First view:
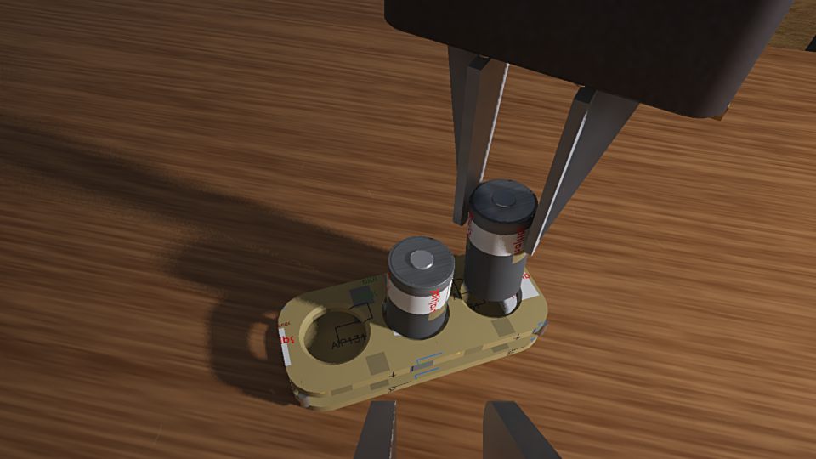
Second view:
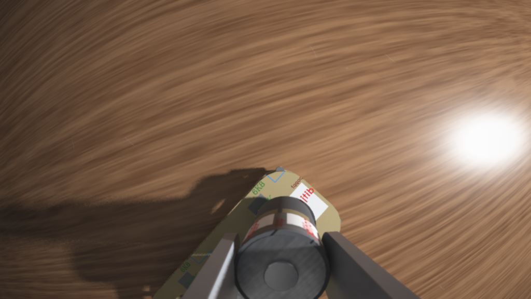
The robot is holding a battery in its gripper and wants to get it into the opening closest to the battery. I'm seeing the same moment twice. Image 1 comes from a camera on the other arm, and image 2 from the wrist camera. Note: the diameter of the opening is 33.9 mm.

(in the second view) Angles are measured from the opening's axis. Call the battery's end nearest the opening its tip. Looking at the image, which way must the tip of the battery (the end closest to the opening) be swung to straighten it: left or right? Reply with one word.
left

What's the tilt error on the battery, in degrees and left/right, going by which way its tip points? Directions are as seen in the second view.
5.1° right
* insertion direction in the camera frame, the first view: [-0.05, 0.68, 0.73]

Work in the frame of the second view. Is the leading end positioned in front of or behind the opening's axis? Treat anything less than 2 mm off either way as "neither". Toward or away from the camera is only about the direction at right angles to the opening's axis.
in front

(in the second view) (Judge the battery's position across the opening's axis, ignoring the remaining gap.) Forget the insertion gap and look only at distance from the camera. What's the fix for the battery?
Move it away from the camera.
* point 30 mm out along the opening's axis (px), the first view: (499,257)
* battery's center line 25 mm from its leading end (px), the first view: (496,249)
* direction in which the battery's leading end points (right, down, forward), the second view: [0.09, 0.01, 1.00]
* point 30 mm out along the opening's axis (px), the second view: (289,243)
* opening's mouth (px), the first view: (489,290)
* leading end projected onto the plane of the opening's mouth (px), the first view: (490,285)
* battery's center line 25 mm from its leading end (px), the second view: (283,239)
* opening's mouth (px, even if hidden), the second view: (284,226)
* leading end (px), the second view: (283,224)
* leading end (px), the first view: (492,278)
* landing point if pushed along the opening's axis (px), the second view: (283,221)
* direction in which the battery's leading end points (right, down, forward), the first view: [0.04, 0.70, 0.72]

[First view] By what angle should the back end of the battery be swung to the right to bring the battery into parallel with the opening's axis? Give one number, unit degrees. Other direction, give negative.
5.1
